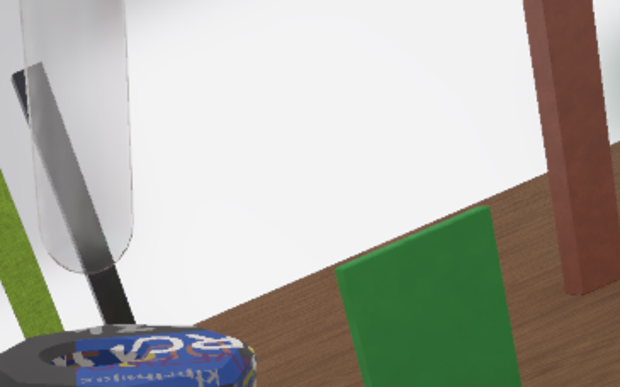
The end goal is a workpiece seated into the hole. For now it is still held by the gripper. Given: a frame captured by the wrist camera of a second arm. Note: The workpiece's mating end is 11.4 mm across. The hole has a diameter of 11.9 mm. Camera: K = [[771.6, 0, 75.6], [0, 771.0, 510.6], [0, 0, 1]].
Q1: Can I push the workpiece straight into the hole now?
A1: Yes. It's lined up and straight, so slide it straight in.
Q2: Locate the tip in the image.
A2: (89, 273)
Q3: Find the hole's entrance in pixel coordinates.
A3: (94, 351)
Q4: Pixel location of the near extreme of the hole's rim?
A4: (95, 363)
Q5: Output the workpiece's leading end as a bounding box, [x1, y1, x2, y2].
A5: [80, 271, 98, 274]
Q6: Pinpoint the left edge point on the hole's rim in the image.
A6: (48, 354)
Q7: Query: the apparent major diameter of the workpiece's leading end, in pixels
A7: 18 px
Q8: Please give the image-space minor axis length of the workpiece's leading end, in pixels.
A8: 3 px
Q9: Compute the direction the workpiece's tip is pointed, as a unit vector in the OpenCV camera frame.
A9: [0.07, 0.90, 0.43]
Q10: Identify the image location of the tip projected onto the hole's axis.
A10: (89, 273)
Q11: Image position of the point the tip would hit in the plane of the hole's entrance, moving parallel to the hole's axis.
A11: (94, 351)
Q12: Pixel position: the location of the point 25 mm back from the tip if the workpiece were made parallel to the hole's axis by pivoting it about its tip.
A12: (74, 33)
